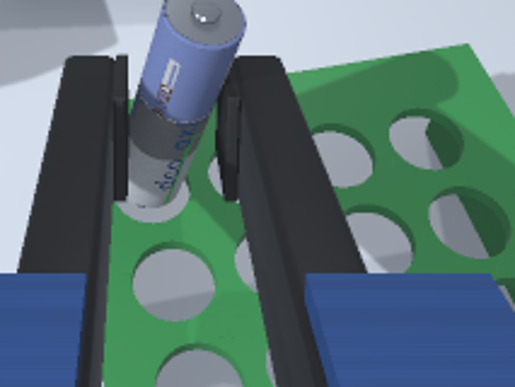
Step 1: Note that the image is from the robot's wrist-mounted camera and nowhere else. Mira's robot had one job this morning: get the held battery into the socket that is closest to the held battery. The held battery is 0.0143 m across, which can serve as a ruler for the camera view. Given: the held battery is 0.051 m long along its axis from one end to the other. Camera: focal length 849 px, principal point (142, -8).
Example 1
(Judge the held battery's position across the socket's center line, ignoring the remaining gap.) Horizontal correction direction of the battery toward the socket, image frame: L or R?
R
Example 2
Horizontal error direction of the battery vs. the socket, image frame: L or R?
L
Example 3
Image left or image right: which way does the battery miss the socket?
Image left
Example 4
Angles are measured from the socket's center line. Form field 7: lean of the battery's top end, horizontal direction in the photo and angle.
Right, 11°
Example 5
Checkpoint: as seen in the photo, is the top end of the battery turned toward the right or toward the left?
right
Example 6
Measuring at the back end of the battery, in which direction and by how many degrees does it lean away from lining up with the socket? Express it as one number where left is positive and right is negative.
-11°
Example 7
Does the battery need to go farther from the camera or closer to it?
Closer to the camera, by 0.9 mm.
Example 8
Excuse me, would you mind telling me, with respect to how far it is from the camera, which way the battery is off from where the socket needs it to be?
Too far from the camera
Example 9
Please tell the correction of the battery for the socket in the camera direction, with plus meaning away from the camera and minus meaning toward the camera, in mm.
-0.9 mm
